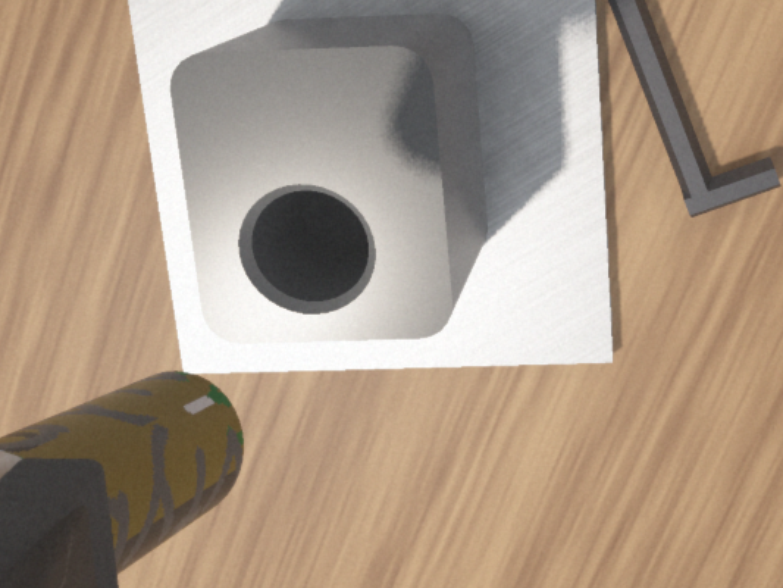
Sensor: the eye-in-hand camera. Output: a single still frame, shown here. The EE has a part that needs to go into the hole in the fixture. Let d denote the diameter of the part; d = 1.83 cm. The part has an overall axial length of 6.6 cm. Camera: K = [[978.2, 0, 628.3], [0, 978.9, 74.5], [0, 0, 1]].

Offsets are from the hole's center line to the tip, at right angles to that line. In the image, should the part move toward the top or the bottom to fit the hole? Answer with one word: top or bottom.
top
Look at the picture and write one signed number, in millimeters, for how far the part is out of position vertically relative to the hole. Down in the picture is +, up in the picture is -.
+5.0 mm
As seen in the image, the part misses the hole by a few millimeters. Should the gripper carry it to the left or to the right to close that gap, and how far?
To the left, 1.3 mm
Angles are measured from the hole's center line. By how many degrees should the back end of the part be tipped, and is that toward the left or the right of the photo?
6°, toward the right.
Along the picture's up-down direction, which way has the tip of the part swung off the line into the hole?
Downward
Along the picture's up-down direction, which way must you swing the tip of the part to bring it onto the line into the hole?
Upward
